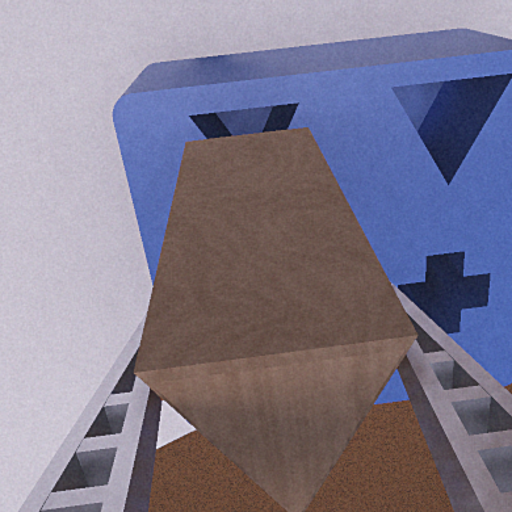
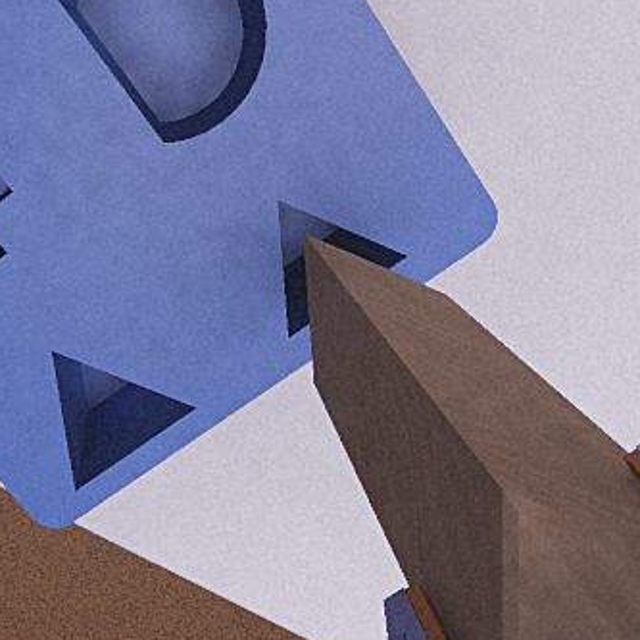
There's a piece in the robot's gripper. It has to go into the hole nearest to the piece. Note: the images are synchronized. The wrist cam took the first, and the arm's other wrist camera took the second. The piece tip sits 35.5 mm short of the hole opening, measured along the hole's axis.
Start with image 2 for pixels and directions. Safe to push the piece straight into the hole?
Yes. It's lined up and straight, so slide it straight in.
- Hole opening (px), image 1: [248, 141]
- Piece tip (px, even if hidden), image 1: [251, 168]
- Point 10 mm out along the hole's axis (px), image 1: [249, 148]
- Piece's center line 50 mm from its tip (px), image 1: [259, 226]
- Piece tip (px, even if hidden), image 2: [353, 303]
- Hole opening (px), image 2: [324, 266]
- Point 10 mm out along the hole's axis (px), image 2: [331, 275]
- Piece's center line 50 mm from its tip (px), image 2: [412, 381]
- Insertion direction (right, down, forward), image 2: [0.00, -0.31, 0.95]
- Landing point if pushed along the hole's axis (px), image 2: [325, 266]
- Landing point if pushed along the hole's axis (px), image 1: [248, 140]
